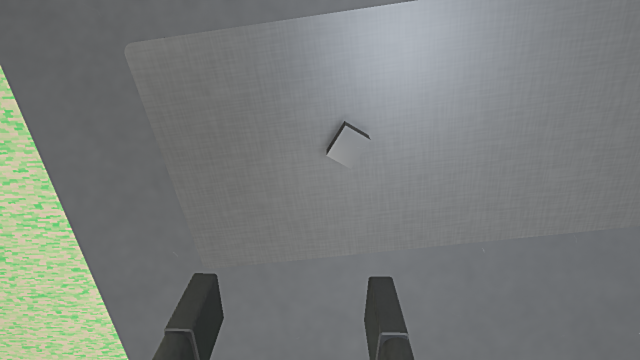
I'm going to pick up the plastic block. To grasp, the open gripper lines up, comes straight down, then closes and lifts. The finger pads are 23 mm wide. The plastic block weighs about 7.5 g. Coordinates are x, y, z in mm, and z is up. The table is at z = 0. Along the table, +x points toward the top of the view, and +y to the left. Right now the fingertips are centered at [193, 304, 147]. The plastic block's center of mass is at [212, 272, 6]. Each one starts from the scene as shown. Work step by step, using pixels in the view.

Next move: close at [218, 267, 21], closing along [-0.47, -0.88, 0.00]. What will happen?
Open fingertips: [319, 124] and [390, 161]
Their height above the table: 21 mm
Way in: clear.
Between the pads: nothing. They close 8 mm short of it.
Answer: The fingers miss it, and close on air.

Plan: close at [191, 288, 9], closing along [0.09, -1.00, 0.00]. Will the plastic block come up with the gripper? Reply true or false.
Open fingertips: [289, 173] and [363, 166]
Their height above the table: 9 mm
Way in: clear.
The fingers overlap it by 4 mm from their tips.
They only catch its edge, so the first finger pushes it aside.
Answer: false

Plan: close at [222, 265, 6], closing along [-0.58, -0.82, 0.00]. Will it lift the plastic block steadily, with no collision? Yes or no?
Open fingertips: [324, 109] and [386, 153]
Their height above the table: 6 mm
Way in: clear.
The fingers overlap it by 7 mm from their tips.
Width at the pads: 23 mm
Once gripped, the pads press on it head-on.
Weight: about 7.5 g
Center of mass: [347, 145], 9 mm horizontally from the middle of where it's gripped
The pads can hold that.
Answer: Yes

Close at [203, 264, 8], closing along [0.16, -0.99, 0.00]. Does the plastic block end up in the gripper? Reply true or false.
Open fingertips: [318, 161] and [394, 150]
Their height above the table: 8 mm
Way in: clear.
The fingers overlap it by 5 mm from their tips.
Width at the pads: 32 mm
Once gripped, the pads press on it about 5° from head-on.
Weight: about 7.5 g
Center of mass: [347, 145], 7 mm horizontally from the middle of where it's gripped
The pads can hold that.
Answer: true

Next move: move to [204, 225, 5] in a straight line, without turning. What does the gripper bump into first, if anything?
Path of the gripper's tip: [293, 298] to [404, 153]
Height above the table: 147 mm to 5 mm
After 155 mm, a finger hits the plastic block at [362, 141].
Answer: The plastic block
